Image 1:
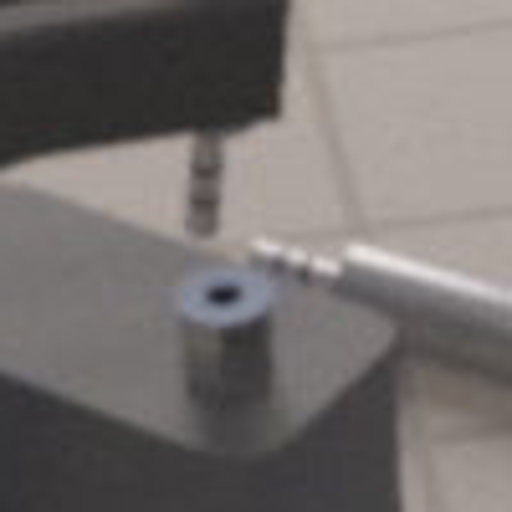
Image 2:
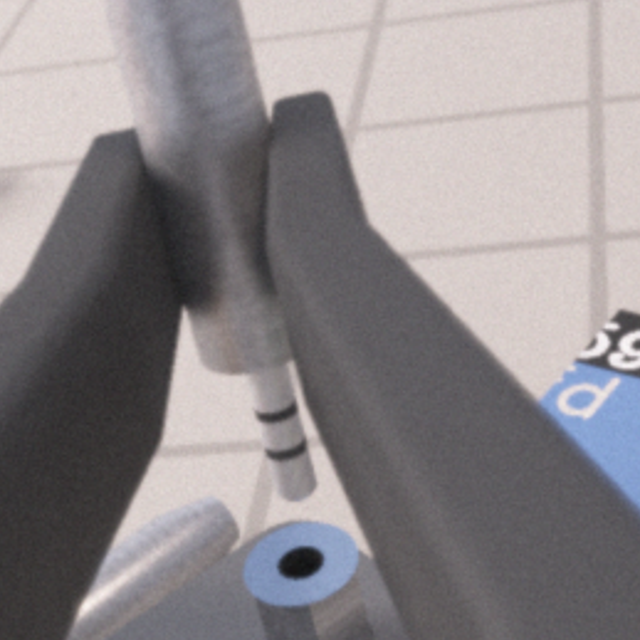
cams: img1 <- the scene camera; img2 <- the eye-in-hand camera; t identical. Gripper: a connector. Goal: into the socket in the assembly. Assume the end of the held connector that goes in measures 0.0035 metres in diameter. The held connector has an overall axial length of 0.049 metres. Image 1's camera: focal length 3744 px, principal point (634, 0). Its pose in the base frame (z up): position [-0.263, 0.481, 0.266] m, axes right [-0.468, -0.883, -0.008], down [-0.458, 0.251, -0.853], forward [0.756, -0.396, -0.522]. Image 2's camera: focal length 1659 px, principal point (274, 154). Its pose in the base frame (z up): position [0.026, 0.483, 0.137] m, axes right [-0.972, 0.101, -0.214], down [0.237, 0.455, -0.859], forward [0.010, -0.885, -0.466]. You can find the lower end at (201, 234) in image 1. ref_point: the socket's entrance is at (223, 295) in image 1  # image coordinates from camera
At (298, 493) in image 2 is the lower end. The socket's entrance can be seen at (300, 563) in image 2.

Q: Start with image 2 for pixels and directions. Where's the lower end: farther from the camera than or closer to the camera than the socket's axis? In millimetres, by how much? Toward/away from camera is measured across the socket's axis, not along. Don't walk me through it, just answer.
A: 2 mm closer
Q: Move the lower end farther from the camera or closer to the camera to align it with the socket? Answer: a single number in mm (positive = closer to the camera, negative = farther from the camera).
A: -2
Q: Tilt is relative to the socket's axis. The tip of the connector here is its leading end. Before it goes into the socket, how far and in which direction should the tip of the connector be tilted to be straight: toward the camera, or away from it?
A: 8° away from the camera
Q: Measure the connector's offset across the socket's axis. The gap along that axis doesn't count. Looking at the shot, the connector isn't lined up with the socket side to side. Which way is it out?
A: Right
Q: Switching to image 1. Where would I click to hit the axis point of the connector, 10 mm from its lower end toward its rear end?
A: (208, 148)
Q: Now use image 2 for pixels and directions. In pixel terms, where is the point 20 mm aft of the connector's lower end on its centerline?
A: (242, 276)
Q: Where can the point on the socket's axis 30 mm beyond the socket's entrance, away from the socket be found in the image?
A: (220, 275)
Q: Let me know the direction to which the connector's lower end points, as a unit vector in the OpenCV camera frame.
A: [0.22, 0.92, 0.33]
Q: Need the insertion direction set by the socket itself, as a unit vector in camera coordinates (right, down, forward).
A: [0.21, 0.86, 0.47]
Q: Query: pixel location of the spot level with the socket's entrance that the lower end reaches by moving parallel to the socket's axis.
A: (321, 578)
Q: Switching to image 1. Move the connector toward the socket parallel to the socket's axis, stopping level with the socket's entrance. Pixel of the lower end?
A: (207, 309)
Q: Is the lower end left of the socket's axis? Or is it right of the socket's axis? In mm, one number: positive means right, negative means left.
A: -2
